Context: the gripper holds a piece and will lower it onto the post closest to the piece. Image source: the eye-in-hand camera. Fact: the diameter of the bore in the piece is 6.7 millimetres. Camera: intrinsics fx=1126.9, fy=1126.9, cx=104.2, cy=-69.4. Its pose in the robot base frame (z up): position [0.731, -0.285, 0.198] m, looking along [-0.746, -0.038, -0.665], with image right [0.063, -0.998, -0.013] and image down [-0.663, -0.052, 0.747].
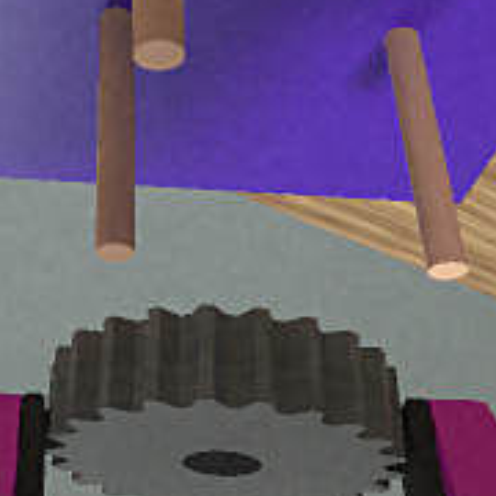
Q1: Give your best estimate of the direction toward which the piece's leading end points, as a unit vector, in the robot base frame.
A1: [0.00, -0.06, -1.00]
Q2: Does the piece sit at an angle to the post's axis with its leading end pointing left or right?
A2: right
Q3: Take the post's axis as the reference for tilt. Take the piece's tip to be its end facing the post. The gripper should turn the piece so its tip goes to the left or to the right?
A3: So the tip goes to the left.
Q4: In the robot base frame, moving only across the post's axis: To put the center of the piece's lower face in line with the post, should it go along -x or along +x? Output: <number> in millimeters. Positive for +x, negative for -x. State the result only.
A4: +0.1
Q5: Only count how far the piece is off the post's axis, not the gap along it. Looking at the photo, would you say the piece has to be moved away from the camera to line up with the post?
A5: No
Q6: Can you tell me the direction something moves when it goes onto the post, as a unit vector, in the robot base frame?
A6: [0.00, 0.00, -1.00]
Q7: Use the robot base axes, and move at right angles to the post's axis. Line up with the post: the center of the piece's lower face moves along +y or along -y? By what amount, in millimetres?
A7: 5.0 mm +y
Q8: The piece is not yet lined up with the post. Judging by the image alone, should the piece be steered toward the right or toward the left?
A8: Toward the left
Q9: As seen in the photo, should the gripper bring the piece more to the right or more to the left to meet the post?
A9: It should bring it more to the left.
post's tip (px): [159, 55]
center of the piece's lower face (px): [222, 376]
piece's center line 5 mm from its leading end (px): [222, 435]
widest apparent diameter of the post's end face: 52 px
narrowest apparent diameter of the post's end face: 30 px
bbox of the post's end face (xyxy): [133, 40, 185, 70]
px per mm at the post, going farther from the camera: 5.3
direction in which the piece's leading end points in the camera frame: [0.07, -0.74, 0.66]
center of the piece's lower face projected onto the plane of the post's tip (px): [204, 58]
